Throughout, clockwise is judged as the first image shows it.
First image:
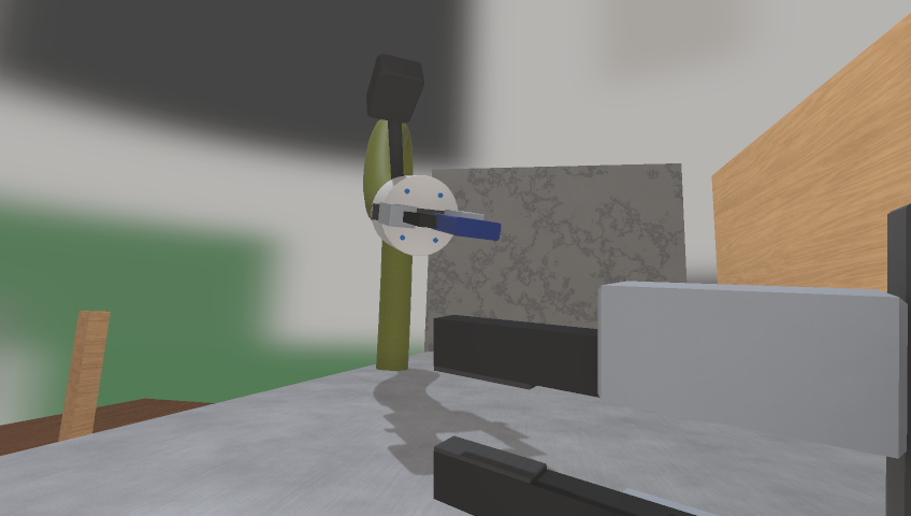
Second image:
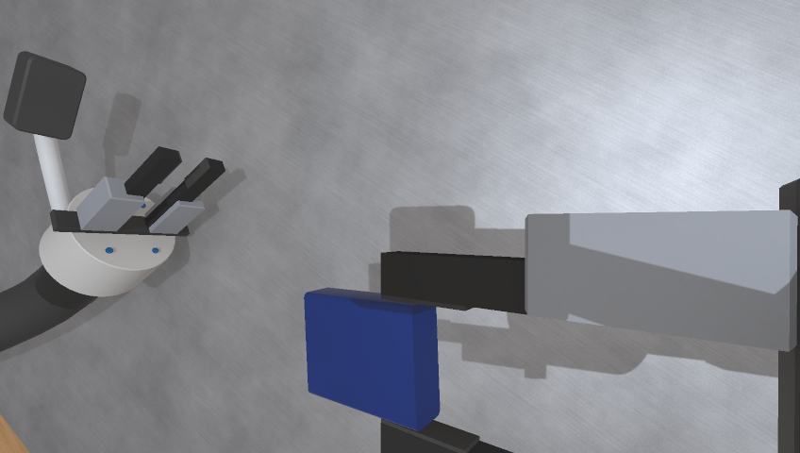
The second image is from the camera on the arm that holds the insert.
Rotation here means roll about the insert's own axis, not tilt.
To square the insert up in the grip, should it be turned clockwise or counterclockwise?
Counterclockwise
